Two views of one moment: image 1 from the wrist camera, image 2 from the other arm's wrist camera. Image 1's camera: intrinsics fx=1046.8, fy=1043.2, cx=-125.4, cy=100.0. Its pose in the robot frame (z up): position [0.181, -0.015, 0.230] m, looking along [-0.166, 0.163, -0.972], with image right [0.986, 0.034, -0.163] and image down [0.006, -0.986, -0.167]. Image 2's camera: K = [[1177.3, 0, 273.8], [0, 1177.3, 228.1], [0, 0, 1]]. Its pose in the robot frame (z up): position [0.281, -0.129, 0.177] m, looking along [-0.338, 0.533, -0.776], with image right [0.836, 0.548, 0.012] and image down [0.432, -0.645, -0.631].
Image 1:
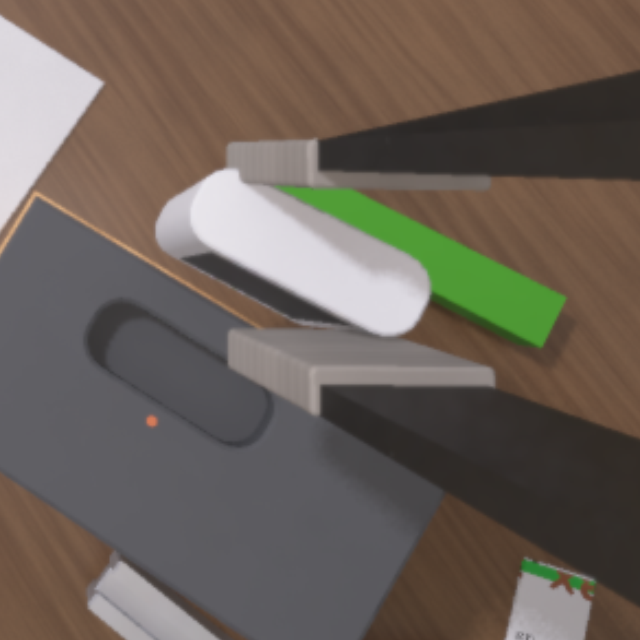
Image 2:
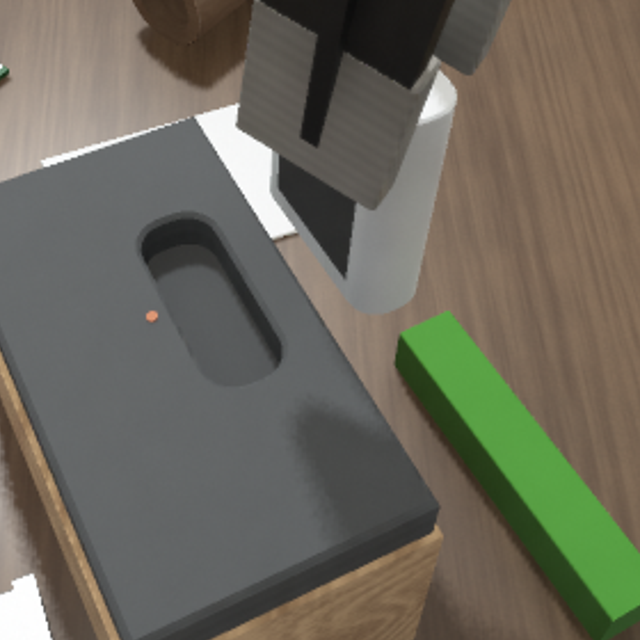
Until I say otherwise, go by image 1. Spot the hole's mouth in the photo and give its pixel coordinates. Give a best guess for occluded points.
(179, 373)
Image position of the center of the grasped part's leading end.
(245, 258)
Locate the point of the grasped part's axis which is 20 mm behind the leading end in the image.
(268, 255)
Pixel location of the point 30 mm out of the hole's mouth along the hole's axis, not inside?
(200, 389)
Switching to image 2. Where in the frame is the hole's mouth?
(209, 295)
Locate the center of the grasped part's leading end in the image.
(340, 236)
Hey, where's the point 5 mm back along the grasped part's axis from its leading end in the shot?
(342, 219)
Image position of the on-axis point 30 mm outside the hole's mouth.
(203, 181)
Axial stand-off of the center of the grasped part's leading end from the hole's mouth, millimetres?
1.4 mm
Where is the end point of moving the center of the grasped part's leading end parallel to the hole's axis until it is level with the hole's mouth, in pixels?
(340, 241)
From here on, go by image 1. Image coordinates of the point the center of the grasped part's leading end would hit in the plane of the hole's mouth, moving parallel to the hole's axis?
(244, 258)
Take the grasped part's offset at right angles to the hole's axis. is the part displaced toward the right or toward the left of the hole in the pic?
toward the right
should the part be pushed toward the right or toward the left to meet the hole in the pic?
toward the left
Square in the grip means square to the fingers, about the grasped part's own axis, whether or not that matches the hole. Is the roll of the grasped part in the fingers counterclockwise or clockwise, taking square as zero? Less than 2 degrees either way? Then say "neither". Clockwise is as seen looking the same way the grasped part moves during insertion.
clockwise
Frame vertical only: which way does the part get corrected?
Toward the bottom
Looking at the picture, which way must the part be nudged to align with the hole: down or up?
Down
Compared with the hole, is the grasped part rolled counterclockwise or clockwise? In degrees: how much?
3 degrees counterclockwise
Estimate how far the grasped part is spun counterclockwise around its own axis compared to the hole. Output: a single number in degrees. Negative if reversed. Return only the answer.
3
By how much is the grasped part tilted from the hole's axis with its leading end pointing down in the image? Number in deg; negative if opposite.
0
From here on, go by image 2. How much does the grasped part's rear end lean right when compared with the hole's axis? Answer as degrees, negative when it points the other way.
1
